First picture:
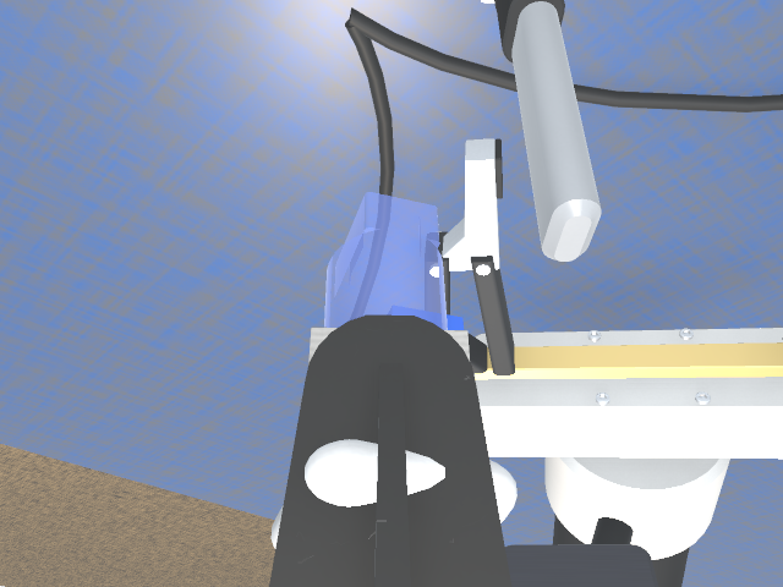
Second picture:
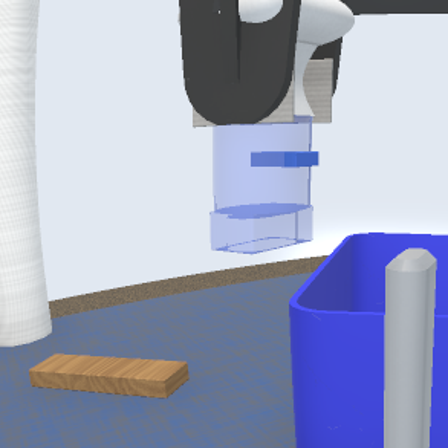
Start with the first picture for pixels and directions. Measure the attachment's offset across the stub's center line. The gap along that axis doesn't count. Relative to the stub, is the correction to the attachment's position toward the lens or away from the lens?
Away from the lens

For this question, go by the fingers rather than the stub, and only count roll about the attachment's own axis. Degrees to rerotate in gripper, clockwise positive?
-15°

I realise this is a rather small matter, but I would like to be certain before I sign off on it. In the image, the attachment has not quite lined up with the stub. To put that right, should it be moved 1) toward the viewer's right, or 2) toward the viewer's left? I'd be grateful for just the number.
1

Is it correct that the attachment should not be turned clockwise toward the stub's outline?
Yes

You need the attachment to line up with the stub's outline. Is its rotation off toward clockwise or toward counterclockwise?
It's off toward clockwise.

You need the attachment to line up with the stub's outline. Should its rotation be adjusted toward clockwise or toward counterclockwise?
It should be adjusted toward counterclockwise.
